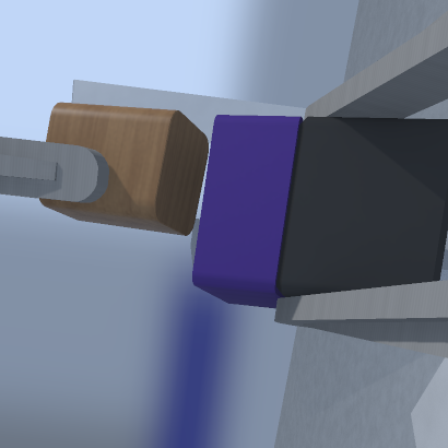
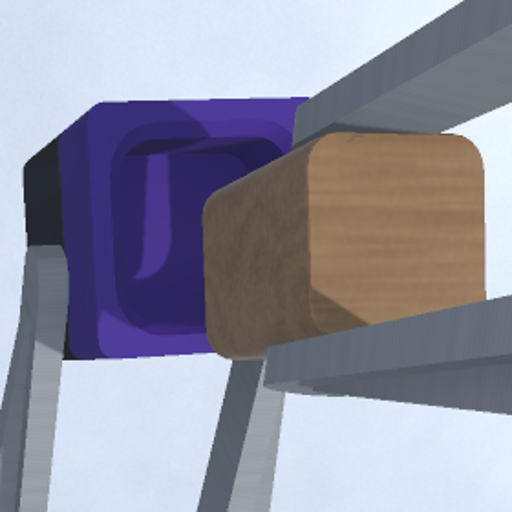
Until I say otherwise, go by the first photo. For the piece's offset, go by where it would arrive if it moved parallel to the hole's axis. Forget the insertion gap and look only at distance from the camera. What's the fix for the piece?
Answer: Move it away from the camera.
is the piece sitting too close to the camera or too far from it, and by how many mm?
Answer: too close to the camera, 4 mm
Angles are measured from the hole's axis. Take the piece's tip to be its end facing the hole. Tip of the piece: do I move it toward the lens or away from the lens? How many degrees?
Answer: Away from the lens, 4.9°
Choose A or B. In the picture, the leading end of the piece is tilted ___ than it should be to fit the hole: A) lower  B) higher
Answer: A
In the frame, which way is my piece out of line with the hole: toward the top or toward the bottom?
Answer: top
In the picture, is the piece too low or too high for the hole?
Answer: It's too high in the picture.
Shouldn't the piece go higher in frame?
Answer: No
